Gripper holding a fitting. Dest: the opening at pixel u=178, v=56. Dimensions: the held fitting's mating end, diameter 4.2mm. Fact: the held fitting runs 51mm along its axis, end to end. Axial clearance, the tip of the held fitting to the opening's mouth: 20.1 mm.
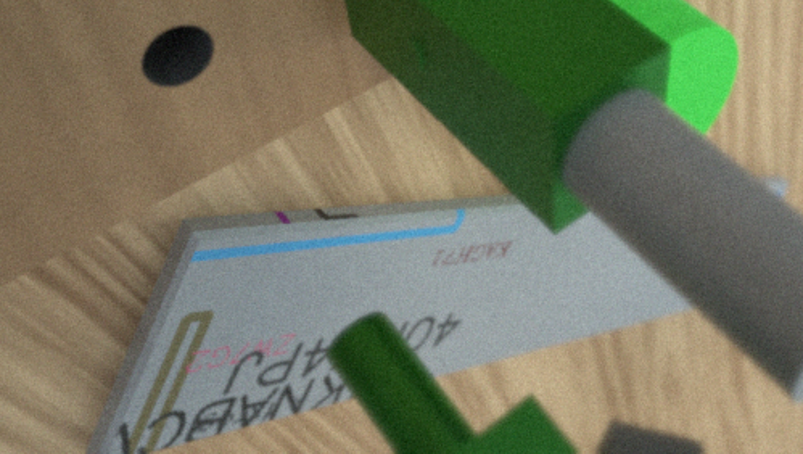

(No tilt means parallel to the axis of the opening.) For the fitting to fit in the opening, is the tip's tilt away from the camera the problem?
No
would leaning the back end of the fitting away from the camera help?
no
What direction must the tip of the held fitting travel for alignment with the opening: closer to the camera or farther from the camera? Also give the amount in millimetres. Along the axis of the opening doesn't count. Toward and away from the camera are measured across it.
closer, 7.6 mm
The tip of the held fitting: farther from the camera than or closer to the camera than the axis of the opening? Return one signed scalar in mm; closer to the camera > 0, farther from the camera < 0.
-7.6
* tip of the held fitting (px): [355, 335]
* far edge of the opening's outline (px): [194, 77]
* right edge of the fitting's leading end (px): [384, 312]
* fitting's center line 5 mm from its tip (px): [404, 401]
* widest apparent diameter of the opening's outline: 73 px
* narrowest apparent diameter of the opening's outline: 53 px
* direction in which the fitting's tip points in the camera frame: [-0.65, -0.64, 0.42]
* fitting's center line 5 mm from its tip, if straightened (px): [402, 395]
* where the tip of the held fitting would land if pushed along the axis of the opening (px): [204, 140]
